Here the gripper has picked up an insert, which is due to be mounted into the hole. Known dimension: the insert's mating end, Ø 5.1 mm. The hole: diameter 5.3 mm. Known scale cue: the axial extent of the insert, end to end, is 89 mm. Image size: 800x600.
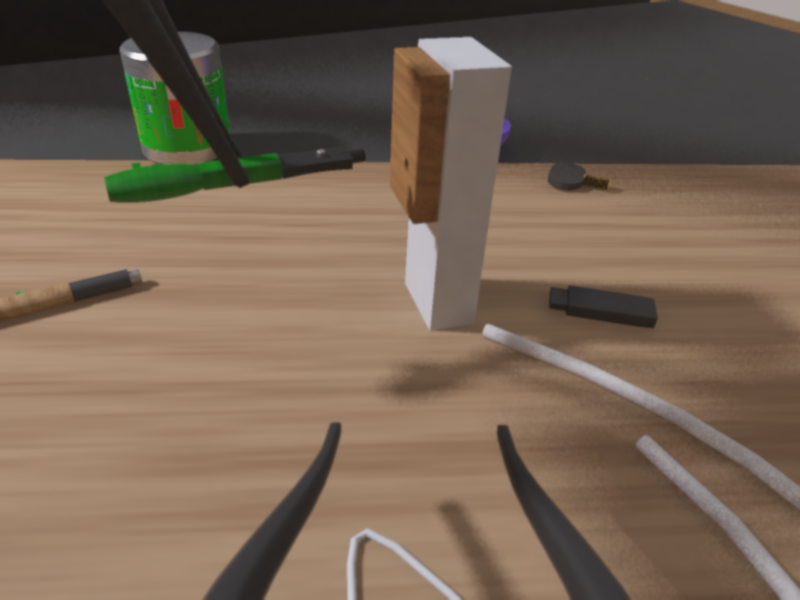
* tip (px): (363, 155)
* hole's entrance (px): (406, 165)
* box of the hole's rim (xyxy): [404, 158, 408, 172]
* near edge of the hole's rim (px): (408, 165)
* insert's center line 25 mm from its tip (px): (298, 163)
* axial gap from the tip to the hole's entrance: 17.0 mm
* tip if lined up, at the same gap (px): (363, 169)
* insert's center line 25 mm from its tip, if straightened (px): (296, 160)
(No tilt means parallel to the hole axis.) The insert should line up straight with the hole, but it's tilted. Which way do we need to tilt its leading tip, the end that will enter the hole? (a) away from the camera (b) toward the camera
b
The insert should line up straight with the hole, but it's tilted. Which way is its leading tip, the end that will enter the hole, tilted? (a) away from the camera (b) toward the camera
a
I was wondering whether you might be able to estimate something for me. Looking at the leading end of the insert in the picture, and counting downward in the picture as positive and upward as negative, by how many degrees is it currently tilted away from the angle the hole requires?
-2.5°
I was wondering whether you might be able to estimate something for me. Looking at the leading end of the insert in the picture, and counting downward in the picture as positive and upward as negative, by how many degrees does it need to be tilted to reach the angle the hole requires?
+2.5°
